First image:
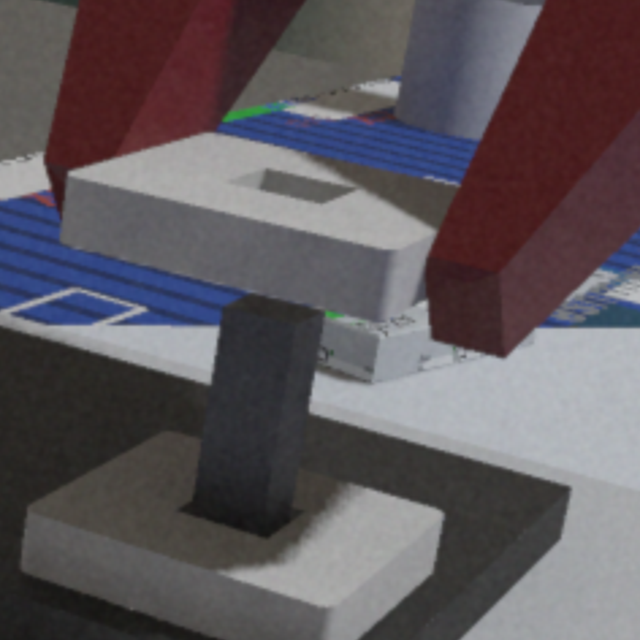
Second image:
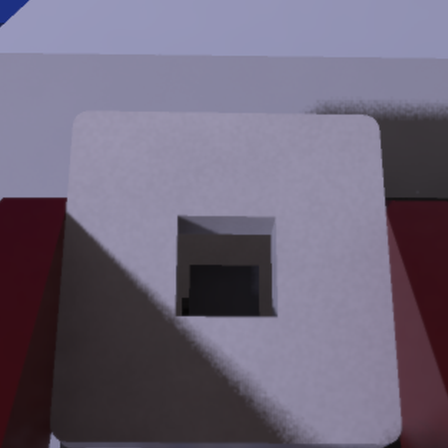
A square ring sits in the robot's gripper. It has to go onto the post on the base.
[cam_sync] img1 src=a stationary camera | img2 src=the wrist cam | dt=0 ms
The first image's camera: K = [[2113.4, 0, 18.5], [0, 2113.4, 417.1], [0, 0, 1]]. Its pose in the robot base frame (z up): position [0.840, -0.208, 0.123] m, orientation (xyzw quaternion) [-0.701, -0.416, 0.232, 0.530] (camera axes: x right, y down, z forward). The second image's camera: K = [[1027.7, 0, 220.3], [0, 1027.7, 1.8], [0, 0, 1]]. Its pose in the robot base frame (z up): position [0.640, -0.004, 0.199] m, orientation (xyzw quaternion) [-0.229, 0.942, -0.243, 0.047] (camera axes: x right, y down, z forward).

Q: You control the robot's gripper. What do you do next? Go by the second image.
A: It's lined up and straight, so guide it straight on.
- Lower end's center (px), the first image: [282, 252]
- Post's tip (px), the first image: [274, 307]
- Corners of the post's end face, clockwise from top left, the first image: [222, 306], [254, 291], [326, 309], [295, 325]
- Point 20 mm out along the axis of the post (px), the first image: [300, 151]
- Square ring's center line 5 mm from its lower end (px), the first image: [288, 213]
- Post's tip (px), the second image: [224, 300]
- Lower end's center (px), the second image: [224, 281]
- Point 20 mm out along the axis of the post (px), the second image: [228, 264]
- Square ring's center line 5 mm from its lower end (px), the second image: [225, 272]
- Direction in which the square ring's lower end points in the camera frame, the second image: [-0.03, 0.48, 0.88]
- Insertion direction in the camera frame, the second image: [-0.02, 0.48, 0.88]
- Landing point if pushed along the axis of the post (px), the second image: [223, 293]
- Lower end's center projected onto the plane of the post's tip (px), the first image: [272, 309]
